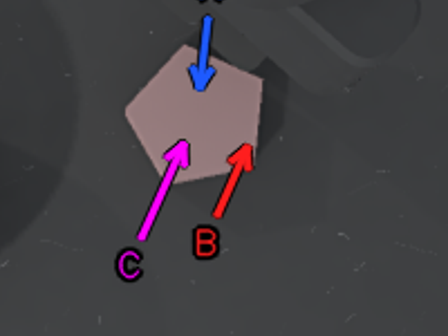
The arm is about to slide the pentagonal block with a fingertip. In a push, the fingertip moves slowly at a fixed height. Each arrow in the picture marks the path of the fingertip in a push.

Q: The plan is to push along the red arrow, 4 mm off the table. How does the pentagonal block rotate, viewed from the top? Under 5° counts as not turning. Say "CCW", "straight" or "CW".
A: CCW

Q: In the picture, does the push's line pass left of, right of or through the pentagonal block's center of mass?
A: Right of it

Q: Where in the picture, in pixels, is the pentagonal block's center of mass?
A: [196, 118]

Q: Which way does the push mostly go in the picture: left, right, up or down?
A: up

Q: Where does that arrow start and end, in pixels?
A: From [217, 214] to [247, 148]
